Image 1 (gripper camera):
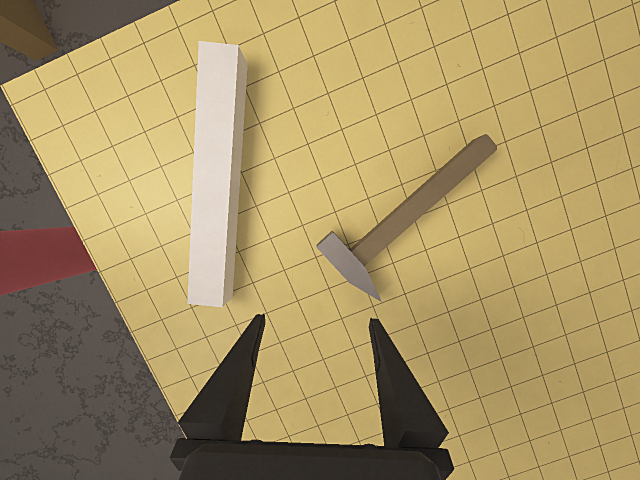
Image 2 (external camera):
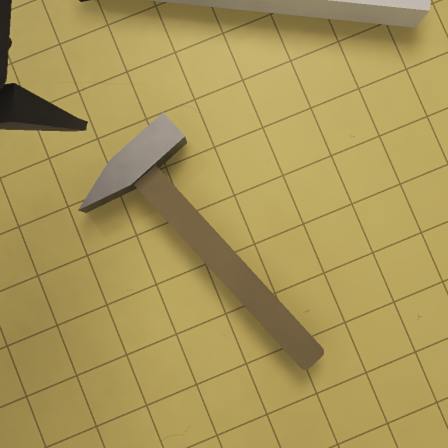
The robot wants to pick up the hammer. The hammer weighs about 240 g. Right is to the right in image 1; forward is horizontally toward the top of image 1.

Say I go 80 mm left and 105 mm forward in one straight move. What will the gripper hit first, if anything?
Nothing
